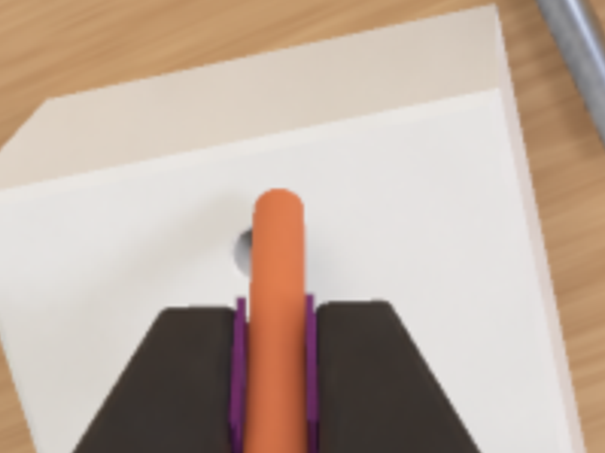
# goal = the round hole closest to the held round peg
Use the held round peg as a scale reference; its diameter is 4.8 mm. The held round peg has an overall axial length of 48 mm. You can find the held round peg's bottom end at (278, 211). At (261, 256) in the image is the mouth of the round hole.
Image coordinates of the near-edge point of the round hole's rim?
(270, 230)
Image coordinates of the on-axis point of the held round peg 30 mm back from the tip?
(277, 373)
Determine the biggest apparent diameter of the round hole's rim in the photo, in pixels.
59 px
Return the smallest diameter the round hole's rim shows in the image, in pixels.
54 px
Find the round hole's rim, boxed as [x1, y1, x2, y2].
[232, 228, 290, 283]
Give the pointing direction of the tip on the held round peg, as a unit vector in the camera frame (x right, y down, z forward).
[-0.01, -0.46, 0.89]
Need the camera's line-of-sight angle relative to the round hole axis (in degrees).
22°
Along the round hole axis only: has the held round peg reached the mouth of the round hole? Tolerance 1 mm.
no
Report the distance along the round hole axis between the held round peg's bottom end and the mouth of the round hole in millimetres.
6 mm
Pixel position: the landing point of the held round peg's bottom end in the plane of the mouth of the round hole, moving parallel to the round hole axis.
(286, 189)
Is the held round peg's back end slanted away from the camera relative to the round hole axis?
yes
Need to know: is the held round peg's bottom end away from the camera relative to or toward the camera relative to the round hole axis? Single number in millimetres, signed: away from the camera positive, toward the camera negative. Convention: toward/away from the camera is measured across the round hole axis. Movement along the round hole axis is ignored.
-7
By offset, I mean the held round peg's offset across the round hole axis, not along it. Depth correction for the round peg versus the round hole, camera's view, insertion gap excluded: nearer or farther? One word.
farther
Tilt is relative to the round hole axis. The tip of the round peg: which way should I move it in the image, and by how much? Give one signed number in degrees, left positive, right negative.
-8°
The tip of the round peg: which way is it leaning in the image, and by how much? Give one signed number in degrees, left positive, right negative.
8°
